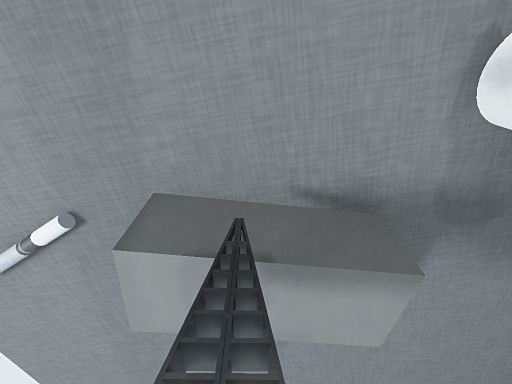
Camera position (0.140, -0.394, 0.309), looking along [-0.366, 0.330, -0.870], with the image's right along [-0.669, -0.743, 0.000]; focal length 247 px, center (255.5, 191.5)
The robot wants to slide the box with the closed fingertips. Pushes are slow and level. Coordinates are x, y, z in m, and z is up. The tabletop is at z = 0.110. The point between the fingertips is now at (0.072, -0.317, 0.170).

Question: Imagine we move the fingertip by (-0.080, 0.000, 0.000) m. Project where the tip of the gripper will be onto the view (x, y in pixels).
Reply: (307, 280)

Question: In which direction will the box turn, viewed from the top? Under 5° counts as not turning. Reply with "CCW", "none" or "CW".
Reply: CW

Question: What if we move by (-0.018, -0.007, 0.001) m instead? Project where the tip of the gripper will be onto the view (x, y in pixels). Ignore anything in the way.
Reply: (264, 231)
